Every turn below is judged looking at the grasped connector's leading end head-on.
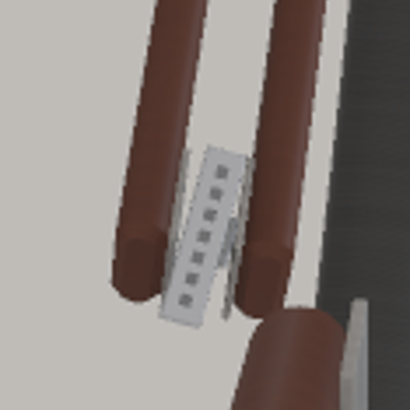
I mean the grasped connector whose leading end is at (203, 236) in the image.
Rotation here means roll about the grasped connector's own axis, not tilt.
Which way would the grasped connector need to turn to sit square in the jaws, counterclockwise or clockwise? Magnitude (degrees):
counterclockwise, 7.0°
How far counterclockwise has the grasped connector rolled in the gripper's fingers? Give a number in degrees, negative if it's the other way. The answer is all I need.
-7.0
